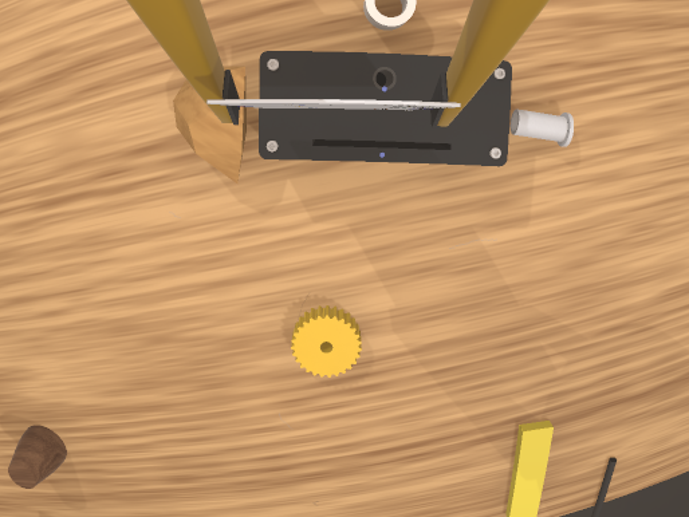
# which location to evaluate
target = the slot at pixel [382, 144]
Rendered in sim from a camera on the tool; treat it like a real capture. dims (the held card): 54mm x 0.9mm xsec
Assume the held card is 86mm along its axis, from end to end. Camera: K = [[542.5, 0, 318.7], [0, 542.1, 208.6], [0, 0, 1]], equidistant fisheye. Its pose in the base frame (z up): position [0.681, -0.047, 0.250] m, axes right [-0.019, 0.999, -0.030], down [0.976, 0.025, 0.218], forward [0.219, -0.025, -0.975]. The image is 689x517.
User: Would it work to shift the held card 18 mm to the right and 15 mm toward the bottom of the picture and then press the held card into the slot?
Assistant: No. Tilt the held card's back end 2.7 degrees toward the bottom of the picture, pivoting on its tip. Then make that move, and slide it straight in.
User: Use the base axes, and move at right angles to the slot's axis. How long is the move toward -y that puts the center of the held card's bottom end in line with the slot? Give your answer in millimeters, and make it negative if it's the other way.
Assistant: -19
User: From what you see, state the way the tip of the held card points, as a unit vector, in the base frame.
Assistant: [0.05, 0.01, -1.00]
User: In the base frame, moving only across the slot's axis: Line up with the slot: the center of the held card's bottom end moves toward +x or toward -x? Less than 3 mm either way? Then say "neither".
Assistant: +x
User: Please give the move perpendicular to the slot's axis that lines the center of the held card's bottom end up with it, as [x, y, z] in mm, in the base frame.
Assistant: [14.7, 18.6, 0.0]
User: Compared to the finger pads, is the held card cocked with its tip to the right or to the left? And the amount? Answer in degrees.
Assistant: Right, 0.7 degrees
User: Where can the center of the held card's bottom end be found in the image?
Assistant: (336, 107)
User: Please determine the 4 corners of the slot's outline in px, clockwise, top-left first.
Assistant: (312, 139), (451, 143), (450, 150), (312, 145)
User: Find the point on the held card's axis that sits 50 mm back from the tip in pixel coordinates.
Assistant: (335, 104)
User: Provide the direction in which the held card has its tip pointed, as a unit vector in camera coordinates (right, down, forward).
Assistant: [0.04, -0.17, 0.98]
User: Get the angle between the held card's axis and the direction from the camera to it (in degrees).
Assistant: 1.0 degrees
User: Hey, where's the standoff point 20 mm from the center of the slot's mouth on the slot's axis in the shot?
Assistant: (387, 150)
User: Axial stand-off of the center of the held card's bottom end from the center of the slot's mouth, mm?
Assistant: Can't tell exactly when looking along the axis: probably 10 to 33 mm. A look from the side would help.
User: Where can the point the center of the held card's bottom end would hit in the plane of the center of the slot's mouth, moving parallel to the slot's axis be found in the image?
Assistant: (336, 106)
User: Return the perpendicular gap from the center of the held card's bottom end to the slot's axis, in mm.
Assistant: 24 mm
